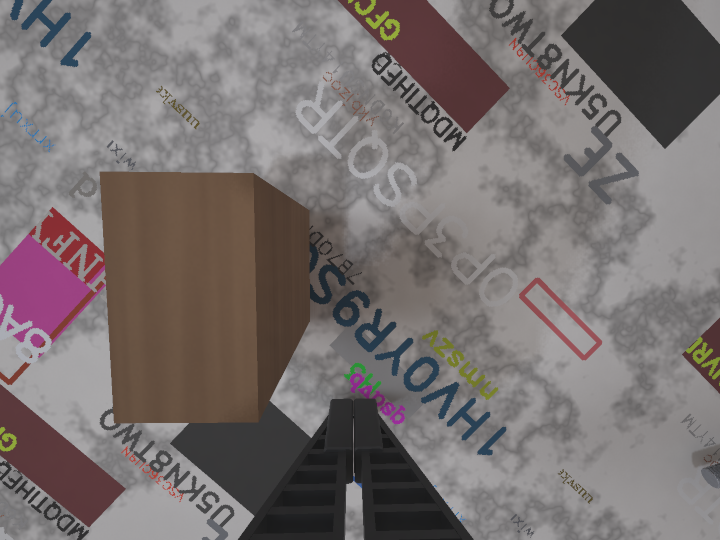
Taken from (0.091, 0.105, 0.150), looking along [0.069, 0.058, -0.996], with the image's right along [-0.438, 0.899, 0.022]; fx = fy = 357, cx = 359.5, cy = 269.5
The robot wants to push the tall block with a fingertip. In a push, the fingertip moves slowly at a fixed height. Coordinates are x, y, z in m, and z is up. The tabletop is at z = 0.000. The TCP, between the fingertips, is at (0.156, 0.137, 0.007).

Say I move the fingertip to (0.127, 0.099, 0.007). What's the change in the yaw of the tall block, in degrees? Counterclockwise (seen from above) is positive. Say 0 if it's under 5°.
0

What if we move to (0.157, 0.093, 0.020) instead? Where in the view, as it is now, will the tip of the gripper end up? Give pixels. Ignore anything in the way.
(246, 382)

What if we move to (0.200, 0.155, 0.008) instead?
(344, 520)

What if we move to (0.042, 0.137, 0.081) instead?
(619, 77)
